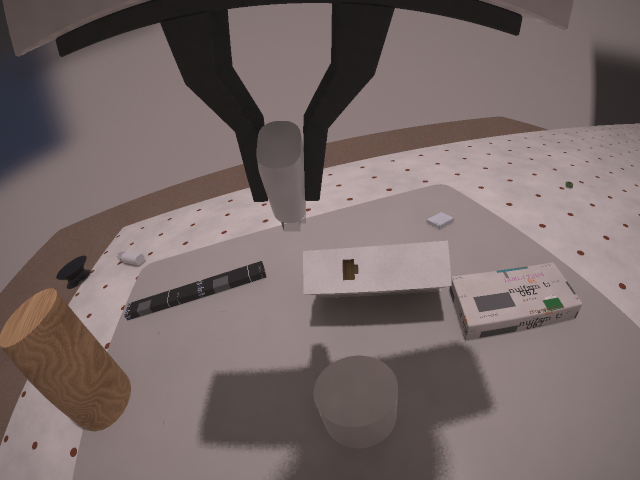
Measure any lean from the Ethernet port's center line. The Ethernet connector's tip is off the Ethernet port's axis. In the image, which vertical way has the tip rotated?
Down
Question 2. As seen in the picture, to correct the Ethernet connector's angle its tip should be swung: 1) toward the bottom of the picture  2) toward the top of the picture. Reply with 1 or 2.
2
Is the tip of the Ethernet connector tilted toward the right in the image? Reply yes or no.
no
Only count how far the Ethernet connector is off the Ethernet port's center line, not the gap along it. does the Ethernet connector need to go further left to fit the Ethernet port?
no
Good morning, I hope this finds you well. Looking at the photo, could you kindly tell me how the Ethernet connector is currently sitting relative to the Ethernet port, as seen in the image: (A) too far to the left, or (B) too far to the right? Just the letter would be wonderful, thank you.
A
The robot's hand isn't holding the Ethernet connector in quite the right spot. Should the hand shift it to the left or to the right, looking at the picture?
It should shift it to the right.
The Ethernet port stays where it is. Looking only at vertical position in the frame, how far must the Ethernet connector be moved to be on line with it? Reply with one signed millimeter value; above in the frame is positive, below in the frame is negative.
-15 mm
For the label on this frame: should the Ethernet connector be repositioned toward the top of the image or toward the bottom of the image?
Bottom
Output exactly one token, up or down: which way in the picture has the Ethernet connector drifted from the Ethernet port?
up
